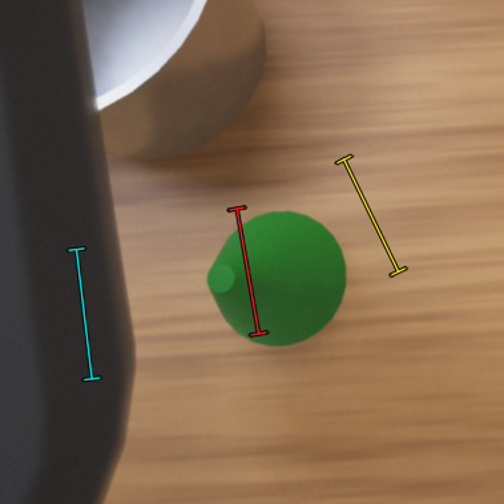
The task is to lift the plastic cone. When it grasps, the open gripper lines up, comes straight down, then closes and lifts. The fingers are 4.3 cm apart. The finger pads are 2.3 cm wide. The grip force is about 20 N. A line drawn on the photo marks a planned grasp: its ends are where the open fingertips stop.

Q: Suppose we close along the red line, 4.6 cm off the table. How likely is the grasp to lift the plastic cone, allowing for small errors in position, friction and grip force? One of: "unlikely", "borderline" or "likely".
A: likely
